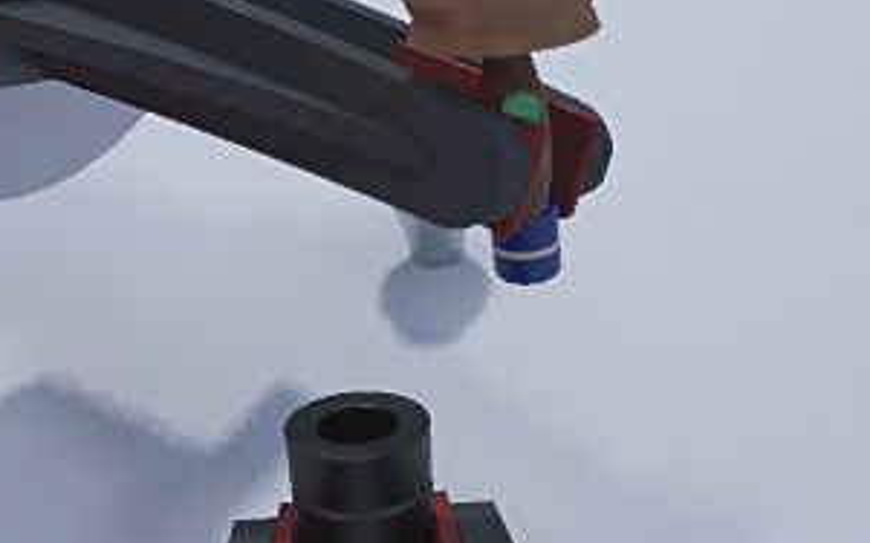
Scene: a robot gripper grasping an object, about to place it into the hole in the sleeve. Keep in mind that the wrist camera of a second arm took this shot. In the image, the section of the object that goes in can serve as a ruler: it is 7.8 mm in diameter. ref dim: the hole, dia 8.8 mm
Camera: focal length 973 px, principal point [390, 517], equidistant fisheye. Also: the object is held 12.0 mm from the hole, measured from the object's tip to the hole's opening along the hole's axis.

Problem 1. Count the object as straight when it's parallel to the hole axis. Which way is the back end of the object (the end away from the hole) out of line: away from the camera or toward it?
Toward it
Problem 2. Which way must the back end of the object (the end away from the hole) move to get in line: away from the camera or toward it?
Away from the camera
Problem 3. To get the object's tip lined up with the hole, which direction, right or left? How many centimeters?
left, 1.94 cm
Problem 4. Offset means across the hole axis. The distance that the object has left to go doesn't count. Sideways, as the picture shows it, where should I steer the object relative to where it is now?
Further left
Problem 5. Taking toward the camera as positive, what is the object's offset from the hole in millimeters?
-14.3 mm
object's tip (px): [528, 269]
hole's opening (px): [357, 423]
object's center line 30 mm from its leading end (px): [502, 15]
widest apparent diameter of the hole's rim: 82 px
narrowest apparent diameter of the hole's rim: 38 px
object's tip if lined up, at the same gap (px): [349, 320]
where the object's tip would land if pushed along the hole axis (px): [527, 363]
